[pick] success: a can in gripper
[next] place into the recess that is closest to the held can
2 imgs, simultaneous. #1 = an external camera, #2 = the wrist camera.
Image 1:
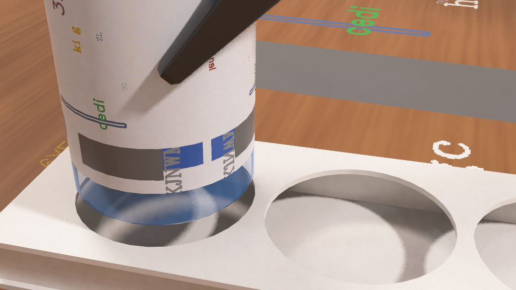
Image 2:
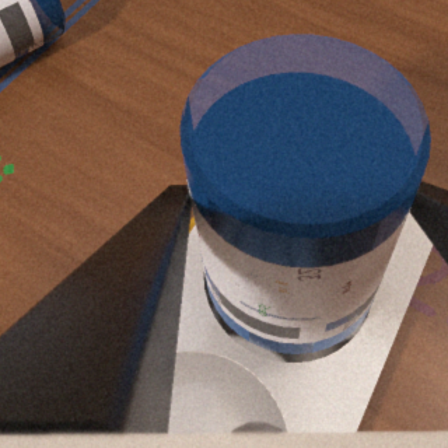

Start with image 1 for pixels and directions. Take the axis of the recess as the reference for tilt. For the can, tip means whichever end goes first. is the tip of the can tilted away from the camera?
yes
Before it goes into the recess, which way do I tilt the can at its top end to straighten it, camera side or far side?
Far side
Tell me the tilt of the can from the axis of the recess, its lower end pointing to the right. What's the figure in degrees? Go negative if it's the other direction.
0
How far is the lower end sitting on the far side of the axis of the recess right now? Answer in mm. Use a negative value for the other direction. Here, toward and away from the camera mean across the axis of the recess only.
0.2
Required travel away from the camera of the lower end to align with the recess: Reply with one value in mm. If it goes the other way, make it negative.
-0.2
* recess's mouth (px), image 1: (166, 190)
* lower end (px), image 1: (166, 173)
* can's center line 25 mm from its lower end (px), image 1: (160, 102)
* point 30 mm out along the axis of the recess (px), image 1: (159, 104)
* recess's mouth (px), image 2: (287, 275)
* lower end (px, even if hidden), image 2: (289, 268)
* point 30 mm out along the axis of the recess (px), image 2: (295, 235)
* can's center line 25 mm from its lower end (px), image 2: (292, 234)
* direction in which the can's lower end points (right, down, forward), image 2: [0.07, 0.59, 0.80]
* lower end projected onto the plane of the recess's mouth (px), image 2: (288, 276)
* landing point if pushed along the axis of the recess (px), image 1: (167, 190)
